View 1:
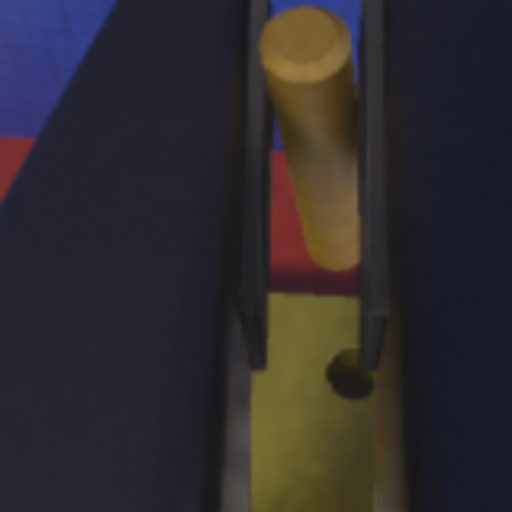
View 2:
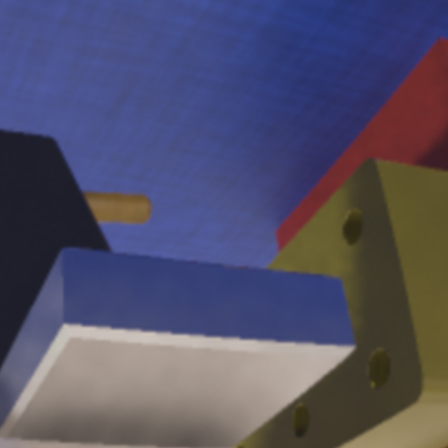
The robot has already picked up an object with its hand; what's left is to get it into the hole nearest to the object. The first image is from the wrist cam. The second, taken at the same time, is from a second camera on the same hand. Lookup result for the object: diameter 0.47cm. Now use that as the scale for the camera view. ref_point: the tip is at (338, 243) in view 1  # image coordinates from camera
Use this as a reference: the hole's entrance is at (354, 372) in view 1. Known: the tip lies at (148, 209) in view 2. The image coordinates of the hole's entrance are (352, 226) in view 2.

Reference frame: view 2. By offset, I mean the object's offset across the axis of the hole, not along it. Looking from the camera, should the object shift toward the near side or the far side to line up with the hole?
Near side
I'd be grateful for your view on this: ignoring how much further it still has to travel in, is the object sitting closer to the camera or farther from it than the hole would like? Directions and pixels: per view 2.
farther
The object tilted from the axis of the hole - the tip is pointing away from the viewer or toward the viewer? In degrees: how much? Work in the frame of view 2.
Toward, 3 degrees
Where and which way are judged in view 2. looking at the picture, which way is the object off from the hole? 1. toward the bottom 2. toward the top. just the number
1
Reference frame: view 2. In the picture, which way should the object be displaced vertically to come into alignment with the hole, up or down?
Up
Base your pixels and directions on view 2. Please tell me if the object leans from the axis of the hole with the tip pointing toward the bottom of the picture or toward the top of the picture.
Up
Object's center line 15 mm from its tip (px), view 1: (324, 158)
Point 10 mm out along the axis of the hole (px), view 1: (357, 346)
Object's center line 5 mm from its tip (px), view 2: (117, 207)
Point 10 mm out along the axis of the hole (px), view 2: (302, 220)
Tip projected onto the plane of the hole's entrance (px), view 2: (344, 234)
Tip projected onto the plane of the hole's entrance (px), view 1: (330, 371)
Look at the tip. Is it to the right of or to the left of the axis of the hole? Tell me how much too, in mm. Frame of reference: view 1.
Left, 2.5 mm
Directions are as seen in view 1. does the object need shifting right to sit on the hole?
yes
